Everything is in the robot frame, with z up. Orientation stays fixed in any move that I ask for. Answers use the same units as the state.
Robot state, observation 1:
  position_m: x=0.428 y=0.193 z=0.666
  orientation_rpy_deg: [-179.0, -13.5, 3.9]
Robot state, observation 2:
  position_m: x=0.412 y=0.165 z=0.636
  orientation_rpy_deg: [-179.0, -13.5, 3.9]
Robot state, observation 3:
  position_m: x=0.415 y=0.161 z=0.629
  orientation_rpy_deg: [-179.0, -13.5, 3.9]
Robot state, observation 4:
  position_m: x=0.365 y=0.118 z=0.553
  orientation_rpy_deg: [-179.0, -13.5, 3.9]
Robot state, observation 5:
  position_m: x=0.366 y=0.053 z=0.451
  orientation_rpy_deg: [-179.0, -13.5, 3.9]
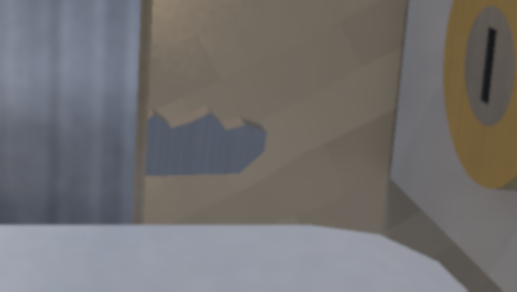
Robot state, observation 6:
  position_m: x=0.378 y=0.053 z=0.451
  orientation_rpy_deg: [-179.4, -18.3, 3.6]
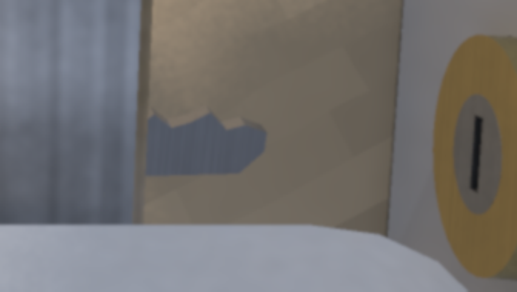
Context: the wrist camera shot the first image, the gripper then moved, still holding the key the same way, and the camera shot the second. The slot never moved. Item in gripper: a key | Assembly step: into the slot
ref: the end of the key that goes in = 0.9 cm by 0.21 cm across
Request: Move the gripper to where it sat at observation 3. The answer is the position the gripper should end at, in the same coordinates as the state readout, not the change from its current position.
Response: x=0.415 y=0.161 z=0.629

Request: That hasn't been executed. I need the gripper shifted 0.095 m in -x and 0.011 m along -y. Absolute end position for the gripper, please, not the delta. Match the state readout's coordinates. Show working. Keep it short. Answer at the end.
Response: Now at x=0.378 y=0.053 z=0.451
Move by x=-0.095 y=-0.011 z=0.000
x: 0.378 - 0.095 = 0.283
y: 0.053 - 0.011 = 0.042
z: 0.451 + 0.000 = 0.451
Answer: x=0.283 y=0.042 z=0.451
